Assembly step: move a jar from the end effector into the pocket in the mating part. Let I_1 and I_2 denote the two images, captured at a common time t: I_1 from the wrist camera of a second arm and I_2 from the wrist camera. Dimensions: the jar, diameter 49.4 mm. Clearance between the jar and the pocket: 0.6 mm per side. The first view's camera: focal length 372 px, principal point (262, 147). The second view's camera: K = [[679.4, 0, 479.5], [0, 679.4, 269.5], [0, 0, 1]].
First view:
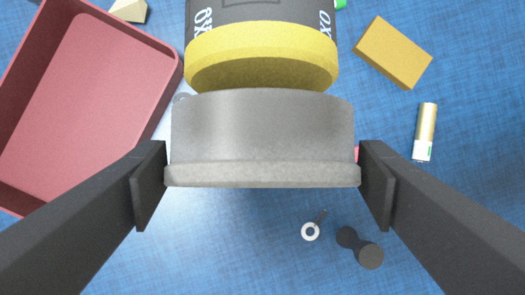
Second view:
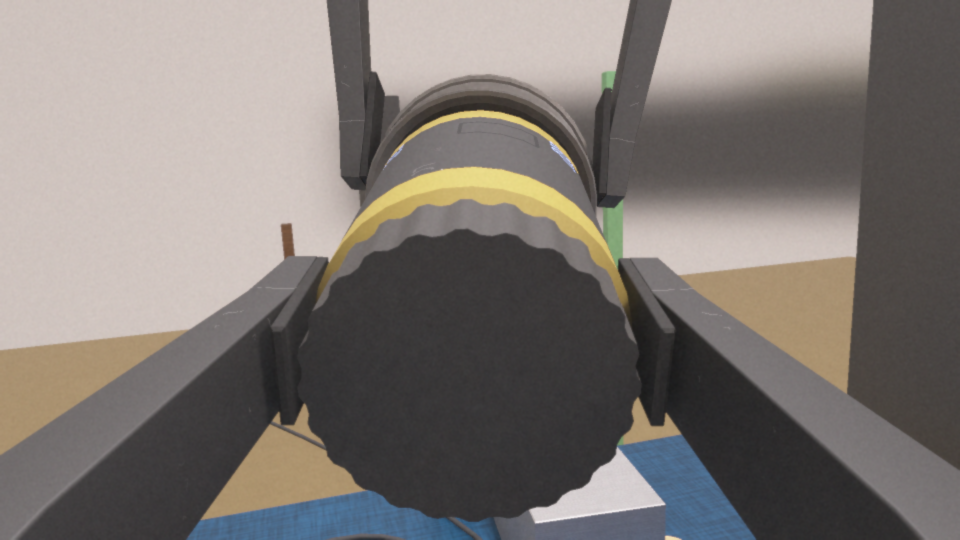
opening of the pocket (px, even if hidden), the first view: (262, 112)
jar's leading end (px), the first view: (261, 85)
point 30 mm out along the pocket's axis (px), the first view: (262, 24)
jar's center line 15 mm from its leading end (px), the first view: (260, 42)
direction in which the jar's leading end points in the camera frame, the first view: [0.02, 0.98, -0.18]
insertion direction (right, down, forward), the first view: [0.00, 0.99, -0.12]
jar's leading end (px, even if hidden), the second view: (480, 215)
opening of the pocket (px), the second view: (480, 208)
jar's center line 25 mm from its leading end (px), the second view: (477, 255)
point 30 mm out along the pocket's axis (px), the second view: (474, 246)
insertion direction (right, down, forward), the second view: [0.04, -0.35, 0.94]
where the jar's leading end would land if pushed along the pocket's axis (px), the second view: (481, 205)
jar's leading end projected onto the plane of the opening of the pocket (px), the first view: (261, 111)

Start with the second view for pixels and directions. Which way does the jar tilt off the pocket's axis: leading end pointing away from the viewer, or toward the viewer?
toward

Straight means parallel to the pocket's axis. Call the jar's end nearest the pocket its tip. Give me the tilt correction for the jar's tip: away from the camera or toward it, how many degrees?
Away from the camera, 3°

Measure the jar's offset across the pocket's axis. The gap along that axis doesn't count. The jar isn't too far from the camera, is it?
No, it isn't.

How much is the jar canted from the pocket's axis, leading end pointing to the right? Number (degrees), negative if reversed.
-1

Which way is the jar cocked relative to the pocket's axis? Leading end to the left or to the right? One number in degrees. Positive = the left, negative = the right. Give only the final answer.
1

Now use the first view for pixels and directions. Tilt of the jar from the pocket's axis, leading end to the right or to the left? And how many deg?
1° right

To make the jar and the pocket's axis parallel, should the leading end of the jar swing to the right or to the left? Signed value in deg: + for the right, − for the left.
-1
